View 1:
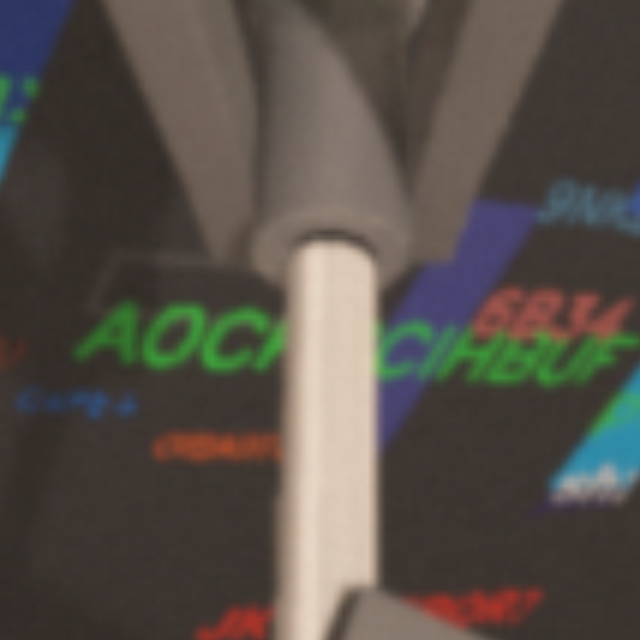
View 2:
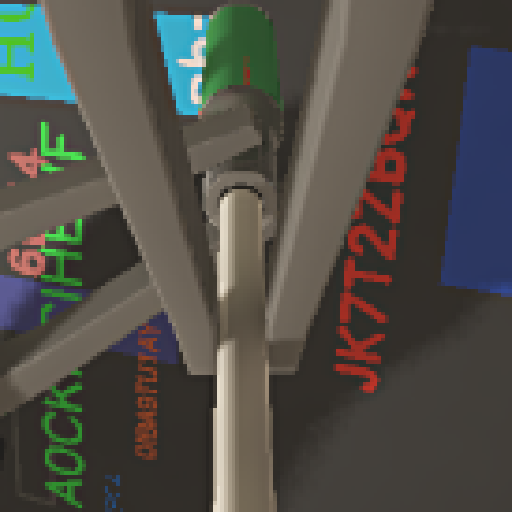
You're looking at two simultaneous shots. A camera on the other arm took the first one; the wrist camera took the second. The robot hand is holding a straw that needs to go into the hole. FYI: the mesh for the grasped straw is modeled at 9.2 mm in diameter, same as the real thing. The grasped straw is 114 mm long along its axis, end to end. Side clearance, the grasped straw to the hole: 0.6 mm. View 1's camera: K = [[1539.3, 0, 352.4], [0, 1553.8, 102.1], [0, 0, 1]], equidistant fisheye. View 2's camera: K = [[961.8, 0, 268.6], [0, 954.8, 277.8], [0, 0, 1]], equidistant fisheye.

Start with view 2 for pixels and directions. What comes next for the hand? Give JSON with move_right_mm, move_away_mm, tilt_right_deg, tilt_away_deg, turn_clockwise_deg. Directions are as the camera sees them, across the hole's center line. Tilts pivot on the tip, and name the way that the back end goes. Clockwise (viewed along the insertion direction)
{"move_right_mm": 0.0, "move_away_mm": 0.0, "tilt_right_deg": 0, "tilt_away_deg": 0, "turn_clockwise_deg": 0}
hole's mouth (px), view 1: x=330, y=257
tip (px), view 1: x=329, y=268
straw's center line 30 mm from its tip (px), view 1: x=326, y=524
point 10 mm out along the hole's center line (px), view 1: x=328, y=337
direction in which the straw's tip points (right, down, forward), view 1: [0.00, -0.77, 0.64]
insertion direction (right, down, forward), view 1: [0.00, -0.77, 0.64]
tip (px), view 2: x=241, y=206
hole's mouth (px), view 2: x=241, y=203
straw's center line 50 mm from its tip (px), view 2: x=242, y=343
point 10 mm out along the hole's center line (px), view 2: x=241, y=226
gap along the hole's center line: 1.4 mm
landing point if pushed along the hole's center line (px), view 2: x=241, y=203
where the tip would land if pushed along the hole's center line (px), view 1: x=330, y=257
